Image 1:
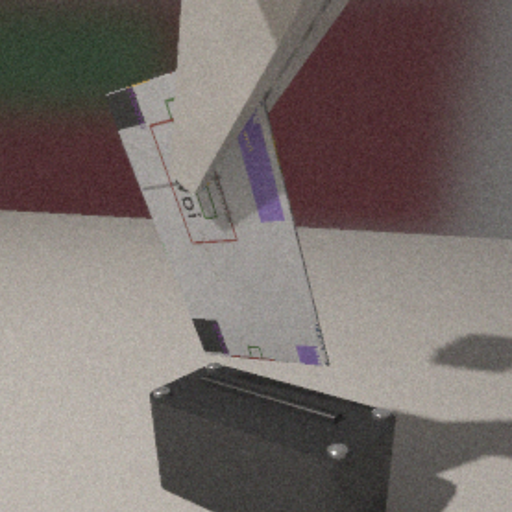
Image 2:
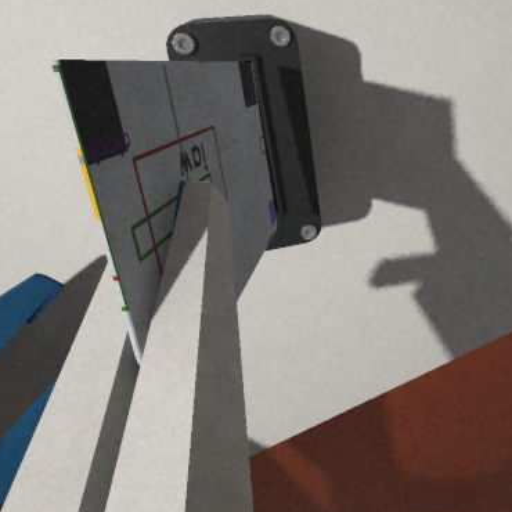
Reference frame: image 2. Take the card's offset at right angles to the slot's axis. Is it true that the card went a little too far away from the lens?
No
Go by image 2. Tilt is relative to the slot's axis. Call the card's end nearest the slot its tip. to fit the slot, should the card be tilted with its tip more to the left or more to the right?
left
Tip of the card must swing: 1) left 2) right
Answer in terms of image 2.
1
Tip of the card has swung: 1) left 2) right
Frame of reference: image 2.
2
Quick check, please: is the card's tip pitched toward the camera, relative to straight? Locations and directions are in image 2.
No
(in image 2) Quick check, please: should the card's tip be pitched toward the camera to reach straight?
Yes
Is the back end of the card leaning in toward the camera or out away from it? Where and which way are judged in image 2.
toward
